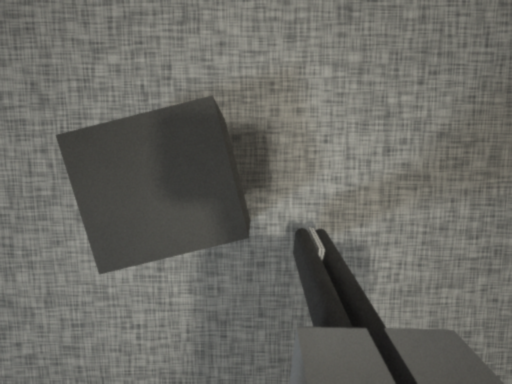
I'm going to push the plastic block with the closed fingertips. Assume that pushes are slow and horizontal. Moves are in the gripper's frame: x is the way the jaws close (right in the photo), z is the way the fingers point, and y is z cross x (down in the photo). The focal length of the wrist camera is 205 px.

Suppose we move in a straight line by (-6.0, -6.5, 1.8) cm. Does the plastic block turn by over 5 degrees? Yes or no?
Yes

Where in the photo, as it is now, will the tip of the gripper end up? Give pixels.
(198, 114)
